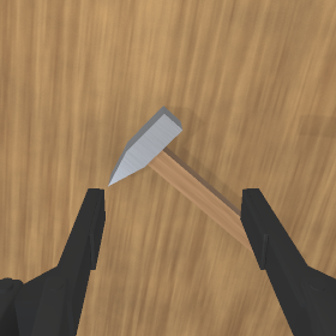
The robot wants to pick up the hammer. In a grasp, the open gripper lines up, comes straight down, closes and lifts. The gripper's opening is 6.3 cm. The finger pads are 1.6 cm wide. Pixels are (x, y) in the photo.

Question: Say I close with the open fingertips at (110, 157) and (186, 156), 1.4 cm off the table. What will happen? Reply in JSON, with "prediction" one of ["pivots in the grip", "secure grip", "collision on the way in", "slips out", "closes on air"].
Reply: {"prediction": "secure grip"}
